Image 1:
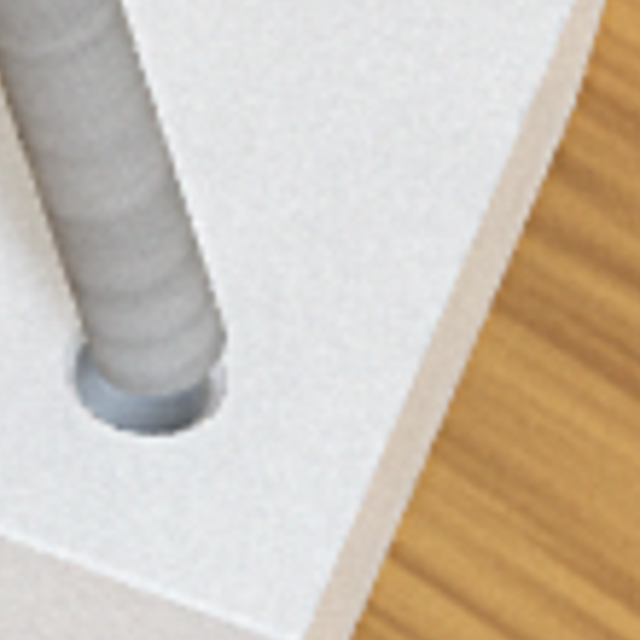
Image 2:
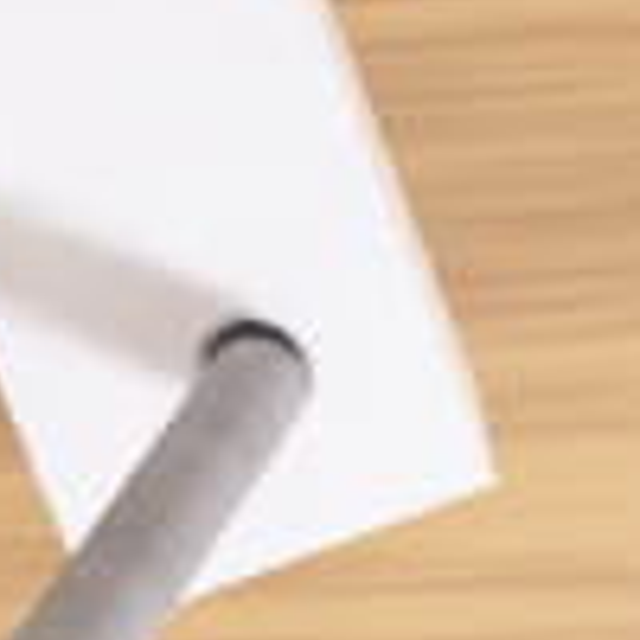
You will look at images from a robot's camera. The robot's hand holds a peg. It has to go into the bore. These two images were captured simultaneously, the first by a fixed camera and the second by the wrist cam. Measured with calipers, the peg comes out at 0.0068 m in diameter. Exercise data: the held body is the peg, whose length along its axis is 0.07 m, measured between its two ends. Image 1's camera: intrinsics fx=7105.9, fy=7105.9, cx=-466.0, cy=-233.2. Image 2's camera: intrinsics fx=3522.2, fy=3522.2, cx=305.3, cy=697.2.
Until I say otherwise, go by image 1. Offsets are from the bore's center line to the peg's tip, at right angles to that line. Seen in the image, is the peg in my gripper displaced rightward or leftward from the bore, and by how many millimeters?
Rightward, 1 mm
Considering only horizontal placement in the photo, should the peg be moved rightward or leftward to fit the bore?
It should be moved leftward.
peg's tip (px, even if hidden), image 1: (162, 352)
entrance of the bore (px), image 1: (144, 371)
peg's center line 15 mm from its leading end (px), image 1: (97, 152)
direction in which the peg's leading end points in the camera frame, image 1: [0.27, 0.70, 0.66]
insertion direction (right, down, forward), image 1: [-0.09, 0.70, 0.71]
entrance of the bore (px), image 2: (251, 374)
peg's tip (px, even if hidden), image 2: (261, 381)
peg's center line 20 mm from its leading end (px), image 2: (164, 521)
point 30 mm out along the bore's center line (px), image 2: (243, 491)
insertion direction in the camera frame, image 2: [0.00, -0.31, 0.95]
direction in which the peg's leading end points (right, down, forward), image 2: [0.28, -0.50, 0.82]
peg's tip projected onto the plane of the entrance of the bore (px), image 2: (262, 374)
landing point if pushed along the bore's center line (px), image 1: (155, 379)
